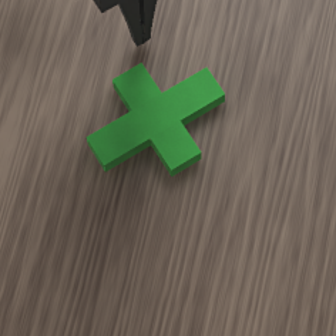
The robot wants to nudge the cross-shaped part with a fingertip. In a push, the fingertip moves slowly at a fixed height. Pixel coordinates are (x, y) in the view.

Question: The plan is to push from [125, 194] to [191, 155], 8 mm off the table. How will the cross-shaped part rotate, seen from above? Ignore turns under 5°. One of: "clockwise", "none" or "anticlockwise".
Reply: anticlockwise
